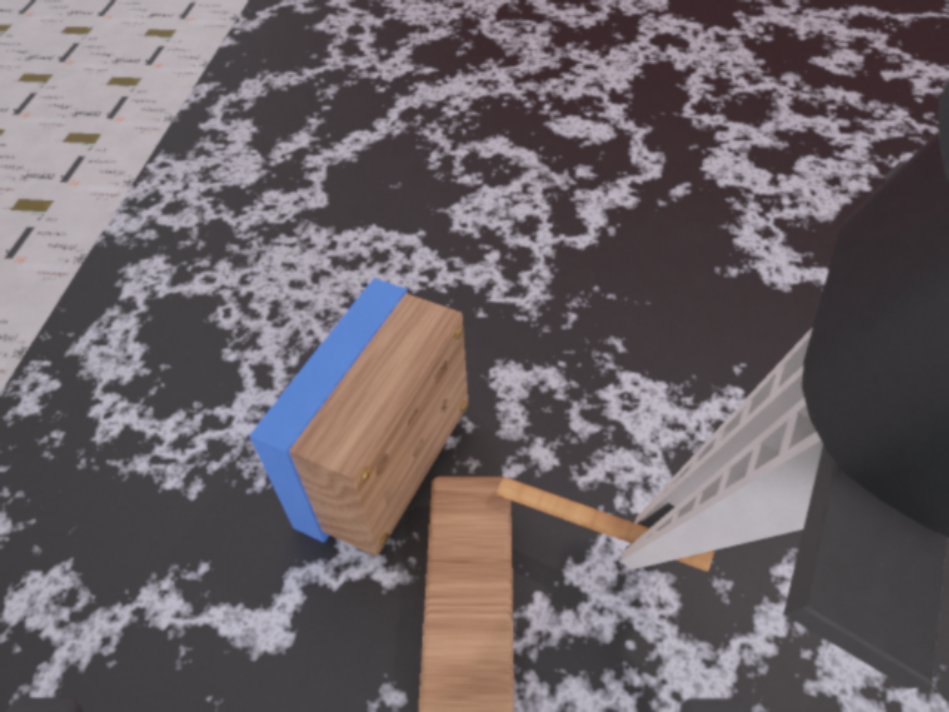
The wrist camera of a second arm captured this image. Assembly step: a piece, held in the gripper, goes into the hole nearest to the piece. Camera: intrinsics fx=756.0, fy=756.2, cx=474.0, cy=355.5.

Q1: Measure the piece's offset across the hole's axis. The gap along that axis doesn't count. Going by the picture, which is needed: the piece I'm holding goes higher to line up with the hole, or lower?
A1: higher

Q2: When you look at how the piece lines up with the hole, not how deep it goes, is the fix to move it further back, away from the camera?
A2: No

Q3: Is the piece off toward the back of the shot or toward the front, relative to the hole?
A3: Toward the back

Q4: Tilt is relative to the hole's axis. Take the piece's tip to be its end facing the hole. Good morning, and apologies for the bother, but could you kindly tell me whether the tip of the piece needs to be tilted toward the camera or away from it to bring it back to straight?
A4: Toward

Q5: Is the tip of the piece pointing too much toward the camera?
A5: No

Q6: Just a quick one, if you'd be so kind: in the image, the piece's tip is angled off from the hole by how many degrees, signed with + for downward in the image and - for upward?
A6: +3°

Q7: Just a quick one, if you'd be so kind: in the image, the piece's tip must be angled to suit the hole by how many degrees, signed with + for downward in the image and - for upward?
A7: -3°
